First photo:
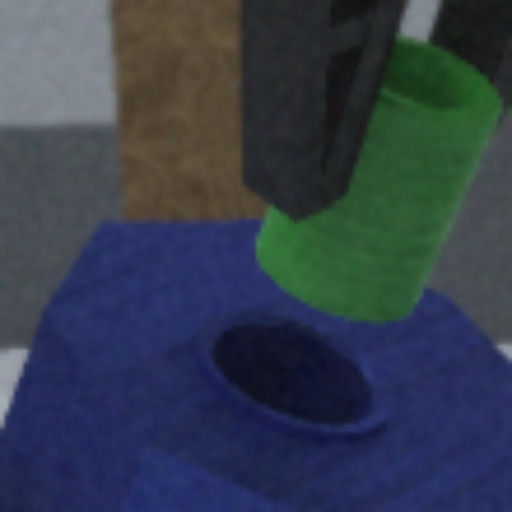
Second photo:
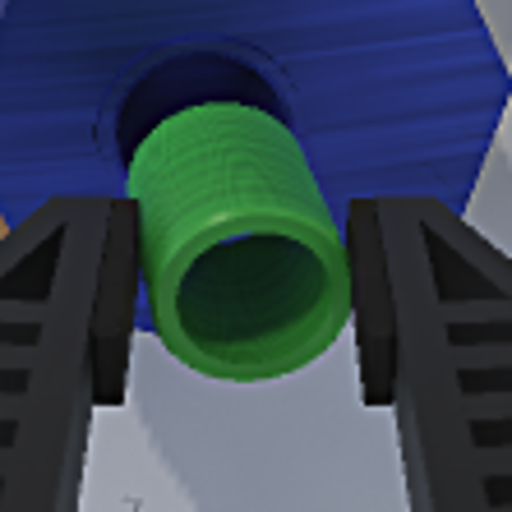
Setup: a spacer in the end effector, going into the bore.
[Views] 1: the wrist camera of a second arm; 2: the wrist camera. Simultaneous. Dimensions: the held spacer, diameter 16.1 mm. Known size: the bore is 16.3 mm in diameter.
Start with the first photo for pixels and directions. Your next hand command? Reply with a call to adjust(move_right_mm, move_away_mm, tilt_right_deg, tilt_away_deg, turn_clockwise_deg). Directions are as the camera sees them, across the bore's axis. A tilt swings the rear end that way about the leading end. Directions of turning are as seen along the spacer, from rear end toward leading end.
adjust(0.0, 0.0, 0, 0, 0)
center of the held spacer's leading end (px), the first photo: [336, 272]
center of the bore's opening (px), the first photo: [295, 368]
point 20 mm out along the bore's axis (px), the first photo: [368, 194]
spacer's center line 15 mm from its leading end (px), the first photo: [392, 137]
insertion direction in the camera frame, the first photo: [-0.28, 0.83, 0.47]
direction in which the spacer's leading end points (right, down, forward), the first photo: [-0.28, 0.83, 0.48]
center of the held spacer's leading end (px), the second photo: [217, 184]
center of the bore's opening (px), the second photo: [202, 135]
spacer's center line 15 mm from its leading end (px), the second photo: [241, 260]
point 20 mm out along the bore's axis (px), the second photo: [231, 226]
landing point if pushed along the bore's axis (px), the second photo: [202, 136]
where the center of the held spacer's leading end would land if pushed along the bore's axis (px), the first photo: [295, 368]
